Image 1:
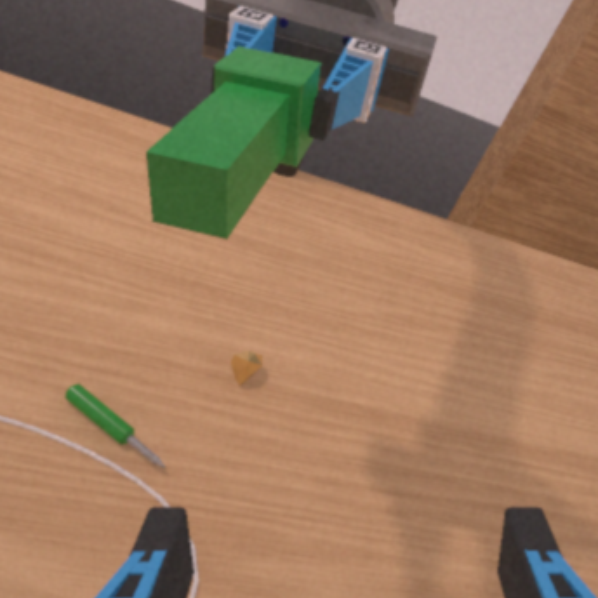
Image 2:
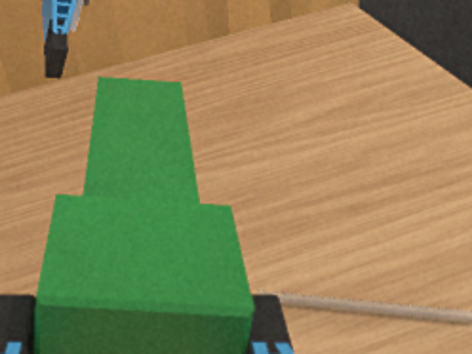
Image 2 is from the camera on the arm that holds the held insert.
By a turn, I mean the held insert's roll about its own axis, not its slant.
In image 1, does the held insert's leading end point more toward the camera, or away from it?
Toward

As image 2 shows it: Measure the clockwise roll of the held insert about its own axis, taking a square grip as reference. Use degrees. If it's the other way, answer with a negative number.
5

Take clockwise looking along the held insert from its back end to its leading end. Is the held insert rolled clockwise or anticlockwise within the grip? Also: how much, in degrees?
Clockwise, 5°

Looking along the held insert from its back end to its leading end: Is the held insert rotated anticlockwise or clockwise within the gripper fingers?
Clockwise
